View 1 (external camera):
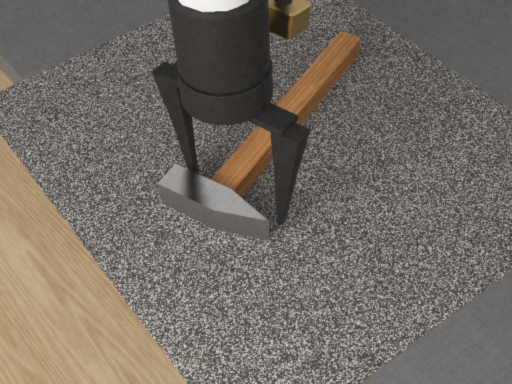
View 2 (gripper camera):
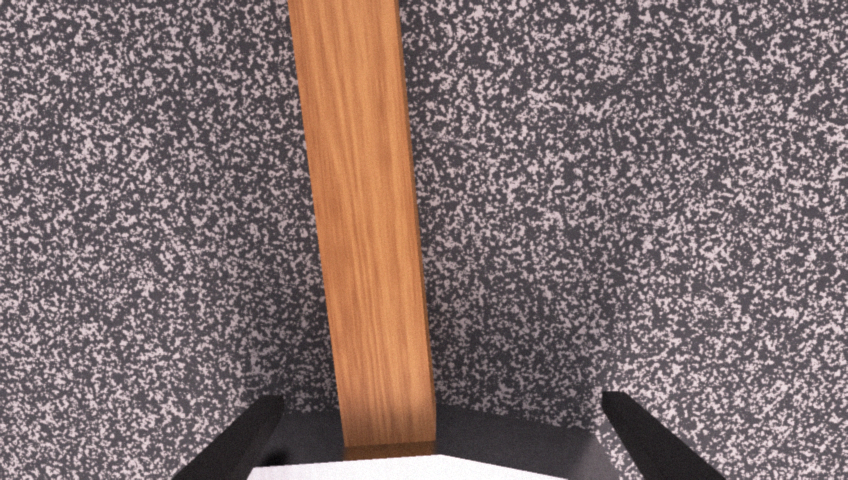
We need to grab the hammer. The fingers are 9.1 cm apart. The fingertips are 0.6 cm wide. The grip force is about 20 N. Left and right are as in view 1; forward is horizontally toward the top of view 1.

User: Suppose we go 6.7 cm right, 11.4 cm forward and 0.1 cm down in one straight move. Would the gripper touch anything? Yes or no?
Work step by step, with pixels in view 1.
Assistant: Path of the gripper's tip: (236, 198) to (306, 109)
Height above the table: 0.9 cm to 0.8 cm
Nothing is in the way.
Answer: No
